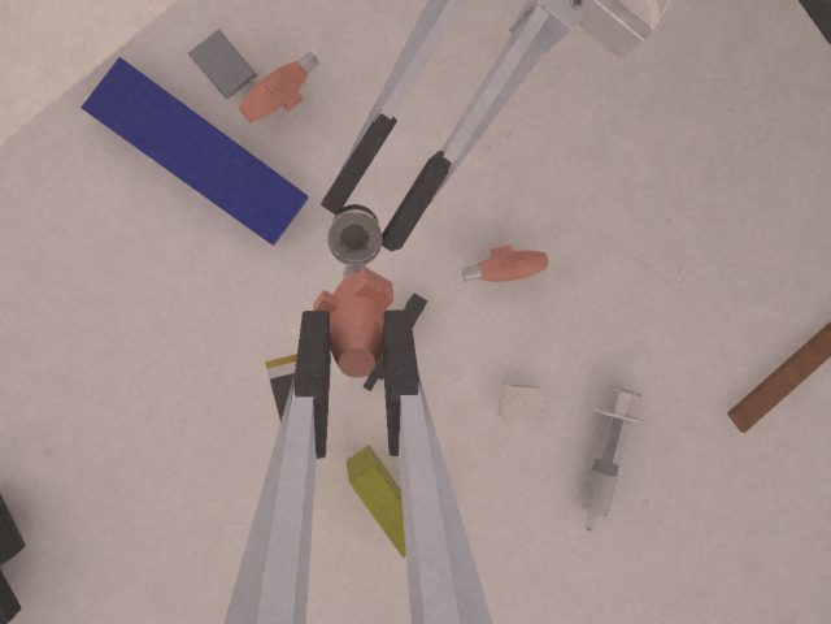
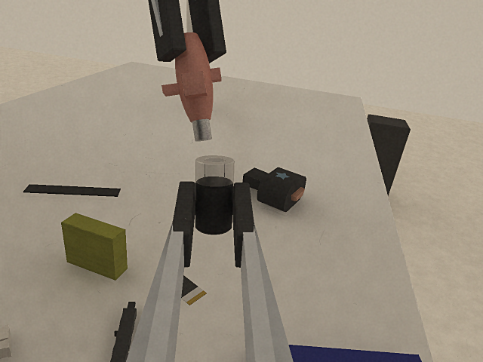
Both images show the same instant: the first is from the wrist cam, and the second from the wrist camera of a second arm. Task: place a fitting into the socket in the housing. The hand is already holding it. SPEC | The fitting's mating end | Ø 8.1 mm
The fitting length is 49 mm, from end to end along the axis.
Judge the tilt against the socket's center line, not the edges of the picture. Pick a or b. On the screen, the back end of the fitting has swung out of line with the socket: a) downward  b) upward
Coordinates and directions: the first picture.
a
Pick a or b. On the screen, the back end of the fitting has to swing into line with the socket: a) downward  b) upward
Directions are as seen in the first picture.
b
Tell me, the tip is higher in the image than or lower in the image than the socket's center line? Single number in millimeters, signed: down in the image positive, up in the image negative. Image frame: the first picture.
+10
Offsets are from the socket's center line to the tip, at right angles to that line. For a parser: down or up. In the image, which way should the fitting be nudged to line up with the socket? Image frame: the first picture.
up
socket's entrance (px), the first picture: [355, 239]
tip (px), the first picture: [356, 272]
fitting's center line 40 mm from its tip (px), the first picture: [356, 344]
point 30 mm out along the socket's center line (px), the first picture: [354, 253]
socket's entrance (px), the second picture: [215, 159]
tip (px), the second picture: [203, 140]
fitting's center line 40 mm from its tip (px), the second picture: [190, 54]
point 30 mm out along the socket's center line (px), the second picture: [216, 91]
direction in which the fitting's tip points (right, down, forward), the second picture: [0.15, 0.99, 0.04]
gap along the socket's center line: 7 mm
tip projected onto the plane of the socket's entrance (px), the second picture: [203, 155]
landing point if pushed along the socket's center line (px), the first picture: [356, 268]
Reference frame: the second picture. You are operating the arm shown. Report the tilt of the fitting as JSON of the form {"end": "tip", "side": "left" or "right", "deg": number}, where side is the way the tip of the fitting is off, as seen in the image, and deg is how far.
{"end": "tip", "side": "right", "deg": 10}
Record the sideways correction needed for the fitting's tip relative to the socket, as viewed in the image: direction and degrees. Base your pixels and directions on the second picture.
Left, 10°
